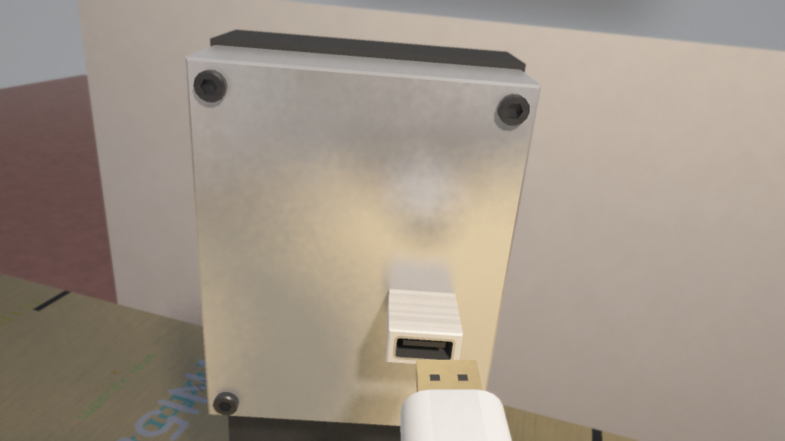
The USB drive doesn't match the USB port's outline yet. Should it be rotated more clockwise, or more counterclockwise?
It should be rotated more clockwise.
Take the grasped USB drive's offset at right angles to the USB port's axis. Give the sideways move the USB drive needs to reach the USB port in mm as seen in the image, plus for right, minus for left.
-4 mm
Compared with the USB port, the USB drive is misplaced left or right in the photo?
Right
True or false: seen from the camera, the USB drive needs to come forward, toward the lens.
False
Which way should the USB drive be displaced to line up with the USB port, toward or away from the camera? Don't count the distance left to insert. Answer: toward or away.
away
